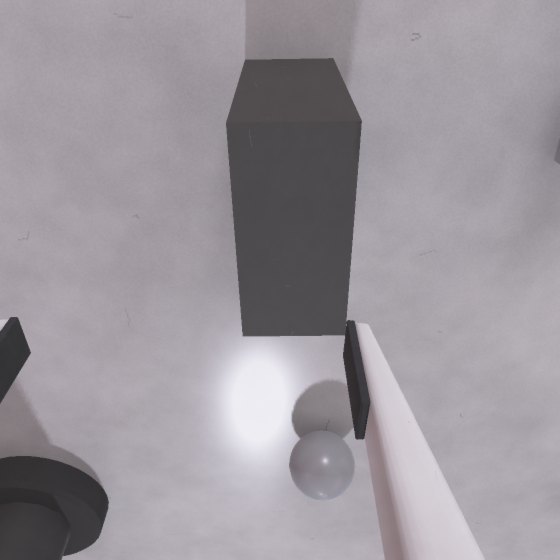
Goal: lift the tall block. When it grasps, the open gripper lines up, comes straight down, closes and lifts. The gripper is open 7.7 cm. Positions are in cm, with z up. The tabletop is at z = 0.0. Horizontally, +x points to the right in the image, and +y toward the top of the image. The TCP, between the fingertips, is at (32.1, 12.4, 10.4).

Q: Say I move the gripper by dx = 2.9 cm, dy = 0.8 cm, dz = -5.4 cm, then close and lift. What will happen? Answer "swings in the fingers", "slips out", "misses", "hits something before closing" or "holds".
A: holds

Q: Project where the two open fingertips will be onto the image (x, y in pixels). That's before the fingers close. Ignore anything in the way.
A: (179, 206) and (418, 208)

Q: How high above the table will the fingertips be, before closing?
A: 5.0 cm
